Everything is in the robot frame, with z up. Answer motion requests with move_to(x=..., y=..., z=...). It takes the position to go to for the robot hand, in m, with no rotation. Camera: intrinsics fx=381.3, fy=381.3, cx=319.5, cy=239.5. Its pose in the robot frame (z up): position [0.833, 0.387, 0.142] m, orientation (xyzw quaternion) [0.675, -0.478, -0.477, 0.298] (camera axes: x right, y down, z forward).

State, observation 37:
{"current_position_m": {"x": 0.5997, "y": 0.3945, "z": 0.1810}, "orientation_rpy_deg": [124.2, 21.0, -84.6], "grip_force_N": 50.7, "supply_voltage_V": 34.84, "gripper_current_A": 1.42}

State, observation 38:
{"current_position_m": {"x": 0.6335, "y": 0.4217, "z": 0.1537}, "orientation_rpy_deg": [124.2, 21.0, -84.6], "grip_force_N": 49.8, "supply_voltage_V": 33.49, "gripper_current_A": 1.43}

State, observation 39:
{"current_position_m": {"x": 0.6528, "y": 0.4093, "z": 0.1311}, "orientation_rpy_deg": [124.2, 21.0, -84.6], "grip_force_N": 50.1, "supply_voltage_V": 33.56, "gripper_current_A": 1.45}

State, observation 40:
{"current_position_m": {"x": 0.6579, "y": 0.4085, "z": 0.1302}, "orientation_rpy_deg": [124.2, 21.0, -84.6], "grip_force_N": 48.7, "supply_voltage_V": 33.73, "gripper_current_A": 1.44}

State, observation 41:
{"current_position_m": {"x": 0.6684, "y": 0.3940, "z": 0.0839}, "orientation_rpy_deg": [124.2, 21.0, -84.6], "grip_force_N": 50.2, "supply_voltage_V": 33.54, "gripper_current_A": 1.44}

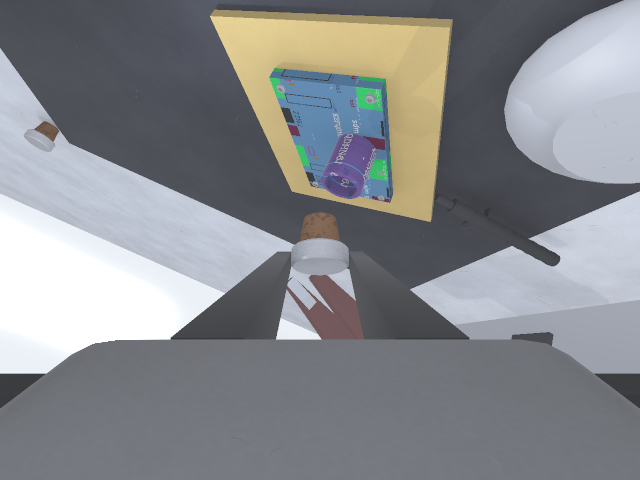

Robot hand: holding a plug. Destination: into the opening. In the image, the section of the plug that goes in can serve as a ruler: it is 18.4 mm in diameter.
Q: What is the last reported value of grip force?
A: 50.2 N
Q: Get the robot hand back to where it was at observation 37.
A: move_to(x=0.5997, y=0.3945, z=0.1810)
